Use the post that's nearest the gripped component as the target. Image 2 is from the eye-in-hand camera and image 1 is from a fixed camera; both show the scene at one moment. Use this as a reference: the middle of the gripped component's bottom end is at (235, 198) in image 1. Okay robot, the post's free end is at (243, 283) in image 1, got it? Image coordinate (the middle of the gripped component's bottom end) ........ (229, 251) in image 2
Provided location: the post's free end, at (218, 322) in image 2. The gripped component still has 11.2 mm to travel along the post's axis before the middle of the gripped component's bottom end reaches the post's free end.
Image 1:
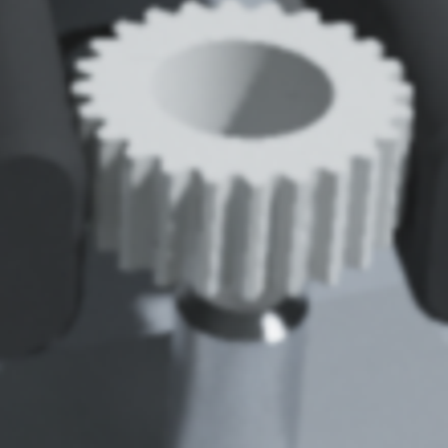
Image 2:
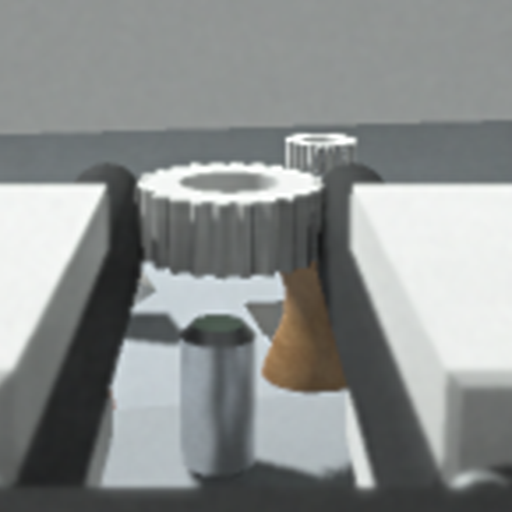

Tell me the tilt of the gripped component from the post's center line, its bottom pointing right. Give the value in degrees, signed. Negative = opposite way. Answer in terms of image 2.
0
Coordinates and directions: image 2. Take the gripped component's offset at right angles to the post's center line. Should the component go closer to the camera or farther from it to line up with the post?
Closer
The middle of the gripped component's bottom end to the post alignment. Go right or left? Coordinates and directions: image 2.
left
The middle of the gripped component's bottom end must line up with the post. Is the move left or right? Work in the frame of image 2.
left
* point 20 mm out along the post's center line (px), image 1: (256, 98)
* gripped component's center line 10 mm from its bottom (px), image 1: (242, 103)
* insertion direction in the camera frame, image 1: [-0.08, 0.92, 0.39]
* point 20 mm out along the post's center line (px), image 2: (218, 202)
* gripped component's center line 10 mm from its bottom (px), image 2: (229, 191)
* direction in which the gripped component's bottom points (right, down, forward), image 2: [0.00, 0.98, 0.22]
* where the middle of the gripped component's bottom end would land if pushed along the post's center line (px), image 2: (229, 317)
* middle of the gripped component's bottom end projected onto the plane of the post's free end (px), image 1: (227, 301)
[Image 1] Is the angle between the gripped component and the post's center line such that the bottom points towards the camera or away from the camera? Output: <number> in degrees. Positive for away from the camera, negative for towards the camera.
0
